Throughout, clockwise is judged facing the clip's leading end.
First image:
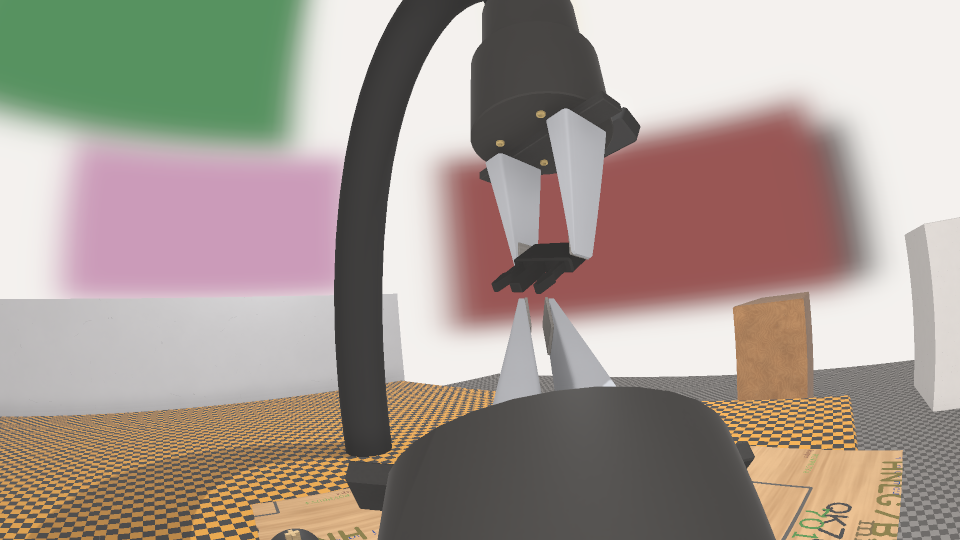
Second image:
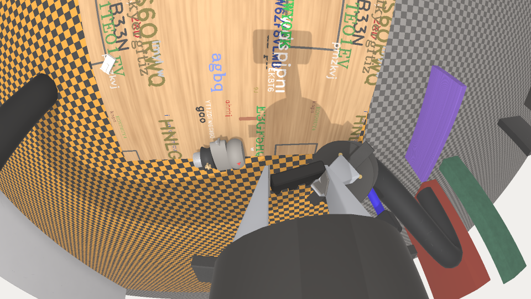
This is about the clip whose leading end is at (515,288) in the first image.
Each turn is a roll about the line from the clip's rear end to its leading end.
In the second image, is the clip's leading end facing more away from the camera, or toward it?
away

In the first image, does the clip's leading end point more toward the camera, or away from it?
toward

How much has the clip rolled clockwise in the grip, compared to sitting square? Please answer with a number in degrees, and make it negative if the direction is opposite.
16
